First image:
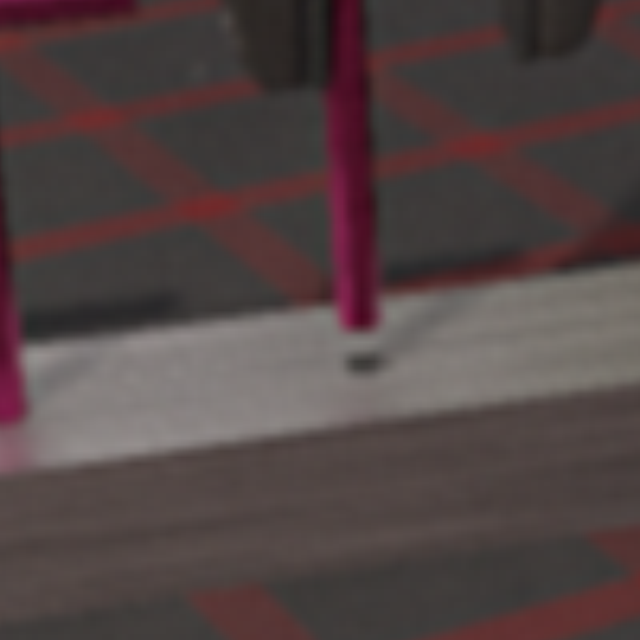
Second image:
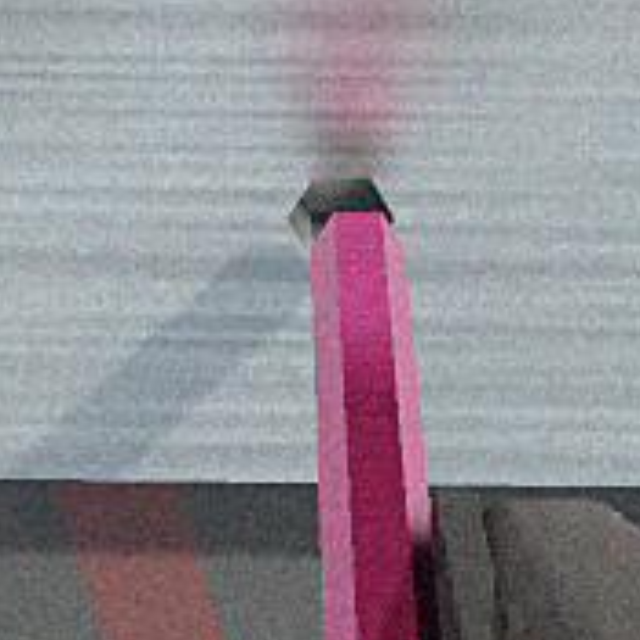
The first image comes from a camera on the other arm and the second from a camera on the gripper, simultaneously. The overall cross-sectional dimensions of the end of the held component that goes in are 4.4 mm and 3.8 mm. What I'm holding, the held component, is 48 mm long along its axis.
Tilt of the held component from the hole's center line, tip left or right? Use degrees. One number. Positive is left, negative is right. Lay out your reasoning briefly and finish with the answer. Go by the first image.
Tip at (360, 326)
30 mm back along its center line: (344, 34)
If it were straight, that would be at (341, 32)
The difference has a component of 2.1 px right
At about 10.76 px/mm, that's 2.1 / 10.76 = 0.2 mm
Its back end leans asin(0.2 / 30) = 0° that way
=> 0

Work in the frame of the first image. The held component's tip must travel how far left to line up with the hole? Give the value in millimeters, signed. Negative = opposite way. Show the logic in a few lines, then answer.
Tip at (360, 326), hole at (367, 364)
Gap along the axis ≈ 4.5 mm
Pushed straight in, it lands at (363, 368)
Its miss has a component of 4.4 px left
Scale that way ≈ 10.23 px/mm
Offset = 4.4 / 10.23 = 0.4 mm
=> -0.4

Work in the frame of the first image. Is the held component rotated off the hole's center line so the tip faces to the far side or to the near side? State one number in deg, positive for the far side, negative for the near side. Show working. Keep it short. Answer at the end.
If it were straight, the held component would be seen about 66° from end-on
It's seen about 65° from end-on
Its back end leans 66 - 65 = 1° to the near side, so its tip points to the far side
=> 1

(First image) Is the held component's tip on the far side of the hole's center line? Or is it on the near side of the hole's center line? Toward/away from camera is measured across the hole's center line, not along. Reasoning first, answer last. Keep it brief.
The first image: tip at (360, 326), hole at (367, 364)
The second image: tip at (356, 245), hole at (341, 219)
Let g be the gap along the axis, d the offset away from the first image's camera, and s the offset to the right in the first image
s ≈ -0.4 mm
In the first image it looks 3.7 mm out along the axis: 0.91 g + 0.42 d = 3.7
In the second image it looks 1.3 mm out along the axis: 0.45 g + 0.86 d - 0.23 s = 1.3
Solving: g = 4.5 mm, d = -1.0 mm
=> near side
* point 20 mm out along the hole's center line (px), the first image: (355, 173)
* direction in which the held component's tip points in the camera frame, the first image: [0.03, 0.91, 0.42]
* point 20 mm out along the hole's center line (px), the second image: (354, 429)
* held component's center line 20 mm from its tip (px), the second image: (371, 459)
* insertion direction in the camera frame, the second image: [0.00, -0.46, 0.89]
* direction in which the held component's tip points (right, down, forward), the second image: [0.01, -0.44, 0.90]
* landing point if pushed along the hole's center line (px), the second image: (353, 203)
